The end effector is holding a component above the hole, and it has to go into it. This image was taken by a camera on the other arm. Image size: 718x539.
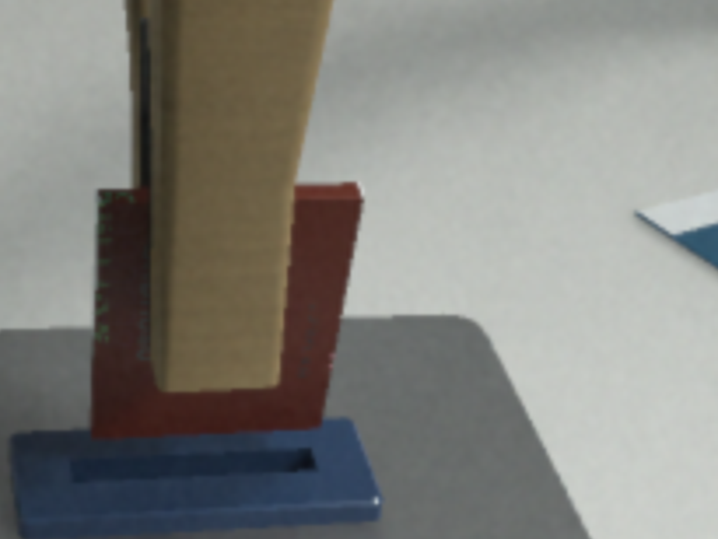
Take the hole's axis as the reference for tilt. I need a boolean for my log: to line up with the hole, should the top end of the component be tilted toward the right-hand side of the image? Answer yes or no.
no
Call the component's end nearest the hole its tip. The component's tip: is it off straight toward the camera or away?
Away, by 15.0°.
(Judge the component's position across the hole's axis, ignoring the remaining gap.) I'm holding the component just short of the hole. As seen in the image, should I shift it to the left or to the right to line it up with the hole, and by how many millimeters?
To the left, 1 mm
